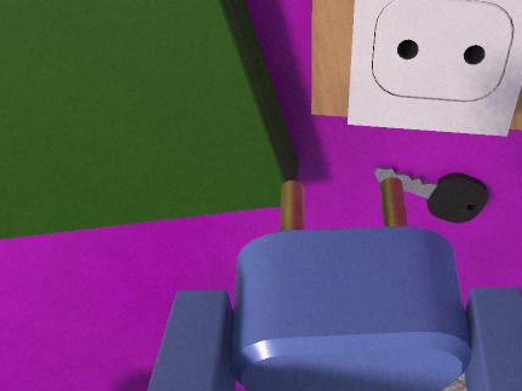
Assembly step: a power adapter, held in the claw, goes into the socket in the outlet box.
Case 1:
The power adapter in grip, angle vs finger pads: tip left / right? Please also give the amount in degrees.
left, 2 degrees

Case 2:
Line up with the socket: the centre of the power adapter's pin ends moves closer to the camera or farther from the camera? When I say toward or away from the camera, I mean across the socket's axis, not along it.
farther

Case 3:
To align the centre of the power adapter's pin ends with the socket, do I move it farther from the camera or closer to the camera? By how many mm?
farther, 16.0 mm

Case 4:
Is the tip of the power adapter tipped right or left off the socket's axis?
left

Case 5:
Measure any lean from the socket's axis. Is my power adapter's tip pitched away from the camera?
No.

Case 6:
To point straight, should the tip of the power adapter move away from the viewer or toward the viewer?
away

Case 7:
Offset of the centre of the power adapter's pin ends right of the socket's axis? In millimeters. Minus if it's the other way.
-23.4

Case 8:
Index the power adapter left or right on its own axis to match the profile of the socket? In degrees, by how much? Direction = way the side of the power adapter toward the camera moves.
right, 3 degrees

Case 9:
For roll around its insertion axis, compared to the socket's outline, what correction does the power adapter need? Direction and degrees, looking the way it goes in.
Clockwise 3°

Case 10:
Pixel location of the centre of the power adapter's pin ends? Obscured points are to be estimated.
(342, 184)

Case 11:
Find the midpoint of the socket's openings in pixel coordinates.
(441, 52)

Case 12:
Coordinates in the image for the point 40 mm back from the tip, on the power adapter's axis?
(352, 368)

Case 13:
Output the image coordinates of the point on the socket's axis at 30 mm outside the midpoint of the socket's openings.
(447, 115)

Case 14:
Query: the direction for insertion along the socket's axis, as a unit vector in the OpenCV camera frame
[0.02, -0.77, 0.64]

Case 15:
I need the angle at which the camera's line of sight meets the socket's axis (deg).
30 degrees

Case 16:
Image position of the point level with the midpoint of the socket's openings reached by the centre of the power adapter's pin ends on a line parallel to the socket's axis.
(354, 0)

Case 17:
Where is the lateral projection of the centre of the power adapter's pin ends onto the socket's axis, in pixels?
(459, 239)
